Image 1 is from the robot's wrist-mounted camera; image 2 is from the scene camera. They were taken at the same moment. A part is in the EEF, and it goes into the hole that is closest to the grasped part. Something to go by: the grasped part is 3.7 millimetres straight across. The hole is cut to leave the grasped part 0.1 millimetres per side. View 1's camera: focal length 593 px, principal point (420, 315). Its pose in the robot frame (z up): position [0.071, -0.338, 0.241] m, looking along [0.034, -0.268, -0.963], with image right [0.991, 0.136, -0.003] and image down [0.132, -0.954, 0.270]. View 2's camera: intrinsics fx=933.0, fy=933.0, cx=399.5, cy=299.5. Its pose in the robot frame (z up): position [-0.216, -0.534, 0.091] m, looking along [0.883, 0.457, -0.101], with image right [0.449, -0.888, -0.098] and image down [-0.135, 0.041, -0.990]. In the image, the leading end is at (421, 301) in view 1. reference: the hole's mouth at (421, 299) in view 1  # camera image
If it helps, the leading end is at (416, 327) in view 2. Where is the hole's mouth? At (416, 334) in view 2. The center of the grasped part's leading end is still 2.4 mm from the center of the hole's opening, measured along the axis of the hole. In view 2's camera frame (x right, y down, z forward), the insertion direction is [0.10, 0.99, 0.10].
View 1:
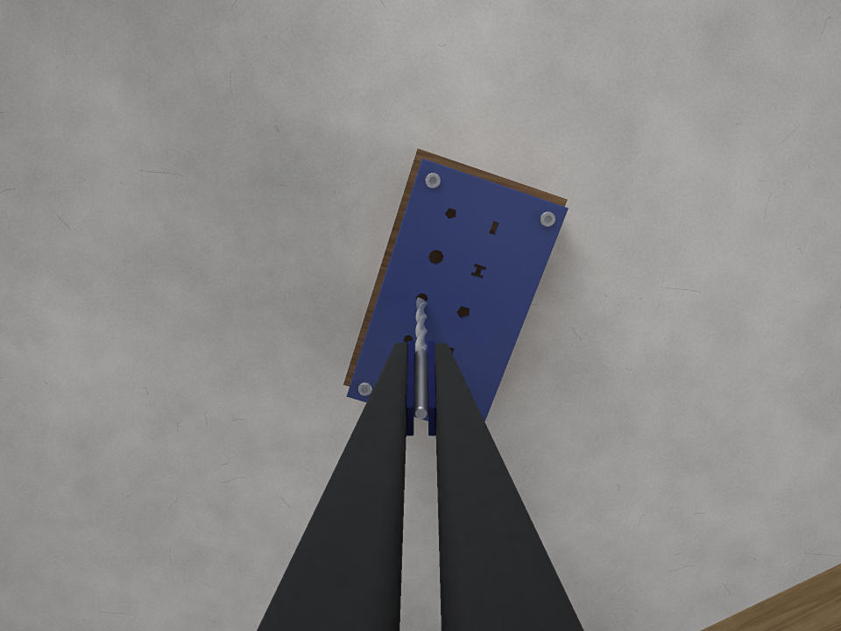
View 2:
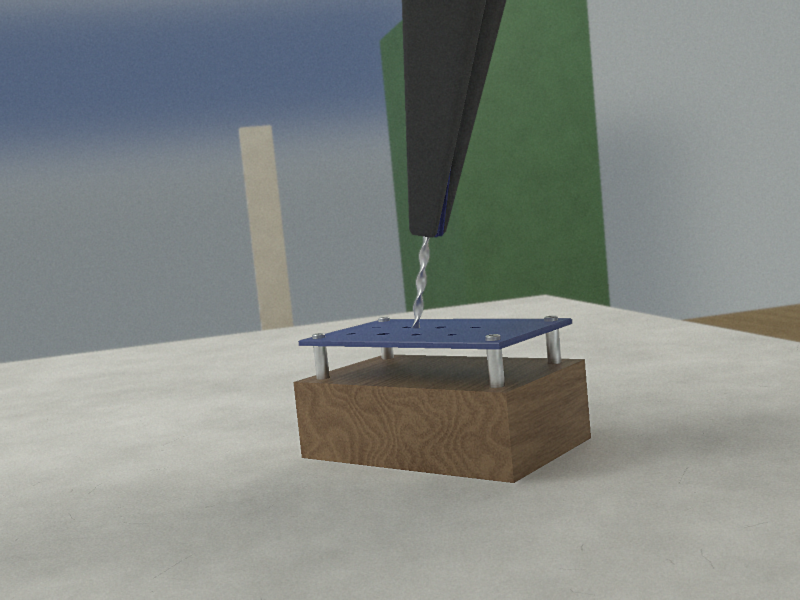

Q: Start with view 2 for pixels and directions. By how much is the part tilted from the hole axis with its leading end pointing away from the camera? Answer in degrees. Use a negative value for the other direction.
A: 4.1

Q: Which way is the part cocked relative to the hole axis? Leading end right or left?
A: left

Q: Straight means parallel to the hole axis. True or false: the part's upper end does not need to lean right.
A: true
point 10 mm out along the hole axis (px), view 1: (421, 306)
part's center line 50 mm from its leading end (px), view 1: (421, 386)
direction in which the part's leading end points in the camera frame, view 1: [0.00, -0.47, 0.88]
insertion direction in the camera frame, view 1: [0.00, -0.27, 0.96]
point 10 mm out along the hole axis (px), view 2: (414, 306)
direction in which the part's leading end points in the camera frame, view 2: [-0.11, 0.98, 0.17]
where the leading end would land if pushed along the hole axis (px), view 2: (416, 334)
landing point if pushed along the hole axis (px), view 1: (421, 299)
